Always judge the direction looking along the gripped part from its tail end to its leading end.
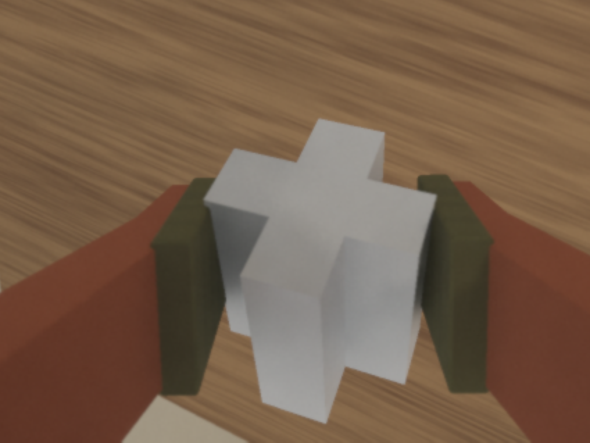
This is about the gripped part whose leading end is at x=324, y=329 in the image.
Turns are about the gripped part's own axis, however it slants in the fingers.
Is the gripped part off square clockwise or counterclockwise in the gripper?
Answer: Clockwise
